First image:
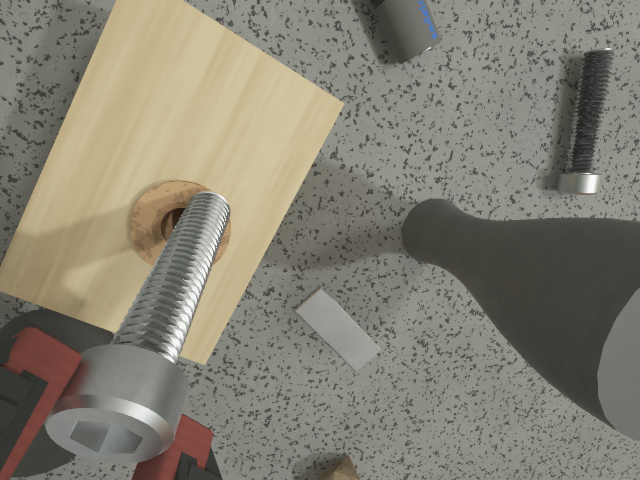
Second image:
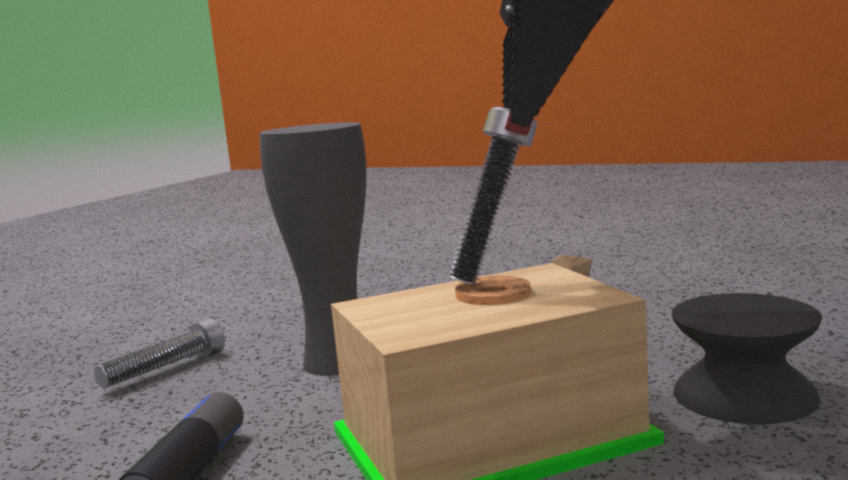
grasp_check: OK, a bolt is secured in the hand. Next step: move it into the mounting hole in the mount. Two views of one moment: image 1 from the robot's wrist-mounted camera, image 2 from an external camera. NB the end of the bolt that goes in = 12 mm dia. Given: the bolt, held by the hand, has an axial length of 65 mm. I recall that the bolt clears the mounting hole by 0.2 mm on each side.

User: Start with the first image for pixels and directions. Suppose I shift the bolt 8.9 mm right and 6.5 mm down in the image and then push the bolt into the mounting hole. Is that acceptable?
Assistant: Not yet. That move goes the wrong way. Swing the bolt's back end 10° right and 22° up in the image, pivoting on its leading end. Move the bolt 8.9 mm left and 6.5 mm down in the image. Then slide it straight in.

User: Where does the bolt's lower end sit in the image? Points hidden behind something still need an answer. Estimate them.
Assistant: (210, 208)

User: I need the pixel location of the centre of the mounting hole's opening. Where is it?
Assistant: (181, 229)

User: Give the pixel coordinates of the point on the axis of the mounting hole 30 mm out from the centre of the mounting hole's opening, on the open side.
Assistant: (158, 259)

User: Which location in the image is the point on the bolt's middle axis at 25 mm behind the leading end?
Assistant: (185, 264)

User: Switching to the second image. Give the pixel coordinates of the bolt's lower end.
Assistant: (462, 281)

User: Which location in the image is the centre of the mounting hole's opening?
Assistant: (492, 285)

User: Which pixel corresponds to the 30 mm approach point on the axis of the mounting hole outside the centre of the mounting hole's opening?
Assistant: (487, 206)

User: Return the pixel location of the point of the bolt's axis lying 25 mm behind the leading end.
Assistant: (482, 217)

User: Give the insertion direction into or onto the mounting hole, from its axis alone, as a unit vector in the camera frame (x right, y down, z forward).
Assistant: [0.08, 0.97, 0.21]

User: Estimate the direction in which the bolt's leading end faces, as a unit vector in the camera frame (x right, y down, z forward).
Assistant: [-0.29, 0.96, 0.03]

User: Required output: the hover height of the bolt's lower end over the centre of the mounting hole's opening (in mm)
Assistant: 2.3

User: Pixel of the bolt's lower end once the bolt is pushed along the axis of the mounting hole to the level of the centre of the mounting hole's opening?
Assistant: (462, 287)

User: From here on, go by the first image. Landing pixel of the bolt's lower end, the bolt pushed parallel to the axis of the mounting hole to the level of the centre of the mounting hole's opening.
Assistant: (211, 206)

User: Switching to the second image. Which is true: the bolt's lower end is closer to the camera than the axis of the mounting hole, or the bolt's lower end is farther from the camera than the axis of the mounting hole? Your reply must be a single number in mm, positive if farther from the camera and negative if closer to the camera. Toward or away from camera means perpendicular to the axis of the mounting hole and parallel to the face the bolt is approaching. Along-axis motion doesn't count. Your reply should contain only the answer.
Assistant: 0.2

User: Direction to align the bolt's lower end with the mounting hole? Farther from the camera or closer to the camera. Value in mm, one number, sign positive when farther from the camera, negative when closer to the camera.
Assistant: -0.2
